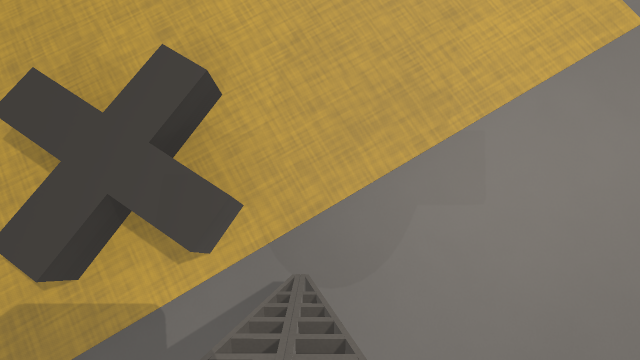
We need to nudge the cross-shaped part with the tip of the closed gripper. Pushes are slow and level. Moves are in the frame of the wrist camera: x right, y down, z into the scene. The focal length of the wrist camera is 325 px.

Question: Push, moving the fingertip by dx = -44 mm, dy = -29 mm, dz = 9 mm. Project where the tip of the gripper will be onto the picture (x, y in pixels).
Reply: [190, 203]

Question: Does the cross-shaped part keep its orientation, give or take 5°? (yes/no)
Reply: yes

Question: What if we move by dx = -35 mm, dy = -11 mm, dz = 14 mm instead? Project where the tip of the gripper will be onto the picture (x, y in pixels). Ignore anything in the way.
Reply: [218, 245]

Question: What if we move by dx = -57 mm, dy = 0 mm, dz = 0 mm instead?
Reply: [146, 282]

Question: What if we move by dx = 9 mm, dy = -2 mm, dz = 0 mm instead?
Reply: [326, 277]

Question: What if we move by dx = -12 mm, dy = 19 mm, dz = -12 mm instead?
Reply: [261, 350]

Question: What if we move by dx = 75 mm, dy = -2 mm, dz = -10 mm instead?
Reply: [519, 286]

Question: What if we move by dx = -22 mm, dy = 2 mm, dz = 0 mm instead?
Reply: [242, 287]
